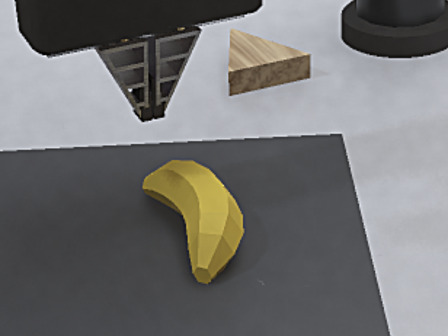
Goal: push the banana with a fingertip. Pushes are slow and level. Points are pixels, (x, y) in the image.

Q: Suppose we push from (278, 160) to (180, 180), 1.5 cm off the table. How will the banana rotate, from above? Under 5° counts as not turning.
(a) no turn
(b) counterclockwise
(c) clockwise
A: b
